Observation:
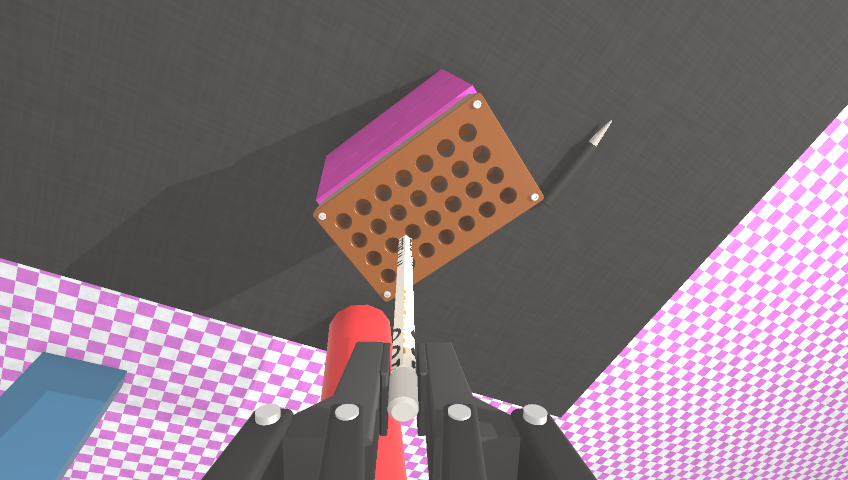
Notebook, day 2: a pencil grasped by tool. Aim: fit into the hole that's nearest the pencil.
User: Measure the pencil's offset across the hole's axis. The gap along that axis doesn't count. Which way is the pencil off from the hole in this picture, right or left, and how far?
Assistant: Right, 5.3 mm
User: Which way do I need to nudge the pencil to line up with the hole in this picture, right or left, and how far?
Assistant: Left, 5.3 mm
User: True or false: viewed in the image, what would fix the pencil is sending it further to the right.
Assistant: False
